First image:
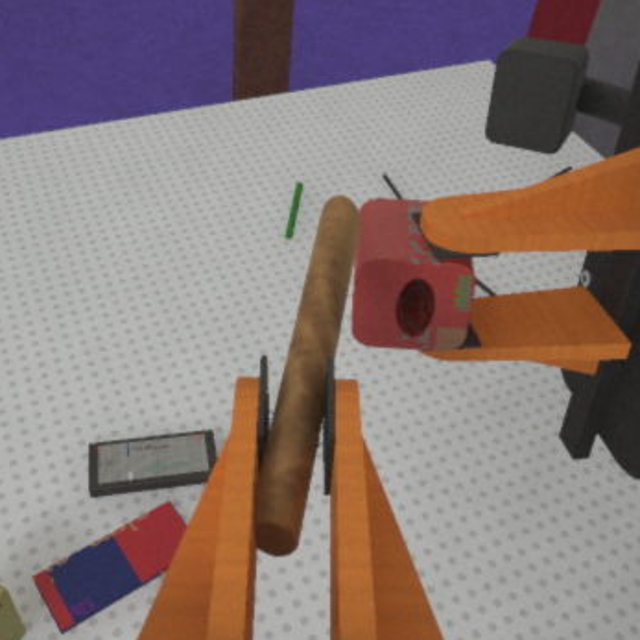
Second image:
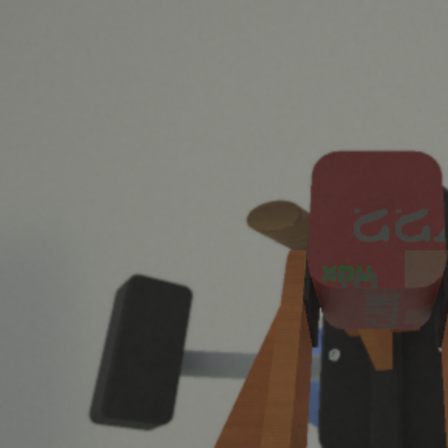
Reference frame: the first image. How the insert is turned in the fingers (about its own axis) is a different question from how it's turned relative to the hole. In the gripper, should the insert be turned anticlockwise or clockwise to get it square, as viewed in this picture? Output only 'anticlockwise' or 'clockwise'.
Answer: clockwise

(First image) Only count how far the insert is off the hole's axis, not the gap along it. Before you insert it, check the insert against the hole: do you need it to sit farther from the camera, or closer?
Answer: Farther

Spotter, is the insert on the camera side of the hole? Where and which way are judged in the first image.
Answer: Yes

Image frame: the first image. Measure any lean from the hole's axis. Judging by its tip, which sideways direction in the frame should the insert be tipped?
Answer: Left

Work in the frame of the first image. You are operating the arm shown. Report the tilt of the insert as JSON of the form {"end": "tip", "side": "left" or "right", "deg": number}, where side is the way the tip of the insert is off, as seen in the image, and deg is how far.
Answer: {"end": "tip", "side": "right", "deg": 7}

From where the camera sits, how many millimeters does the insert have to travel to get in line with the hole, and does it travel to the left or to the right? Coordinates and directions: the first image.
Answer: 16.9 mm, to the right

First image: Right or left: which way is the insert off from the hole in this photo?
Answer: It's off to the left.

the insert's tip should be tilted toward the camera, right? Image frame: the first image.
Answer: no
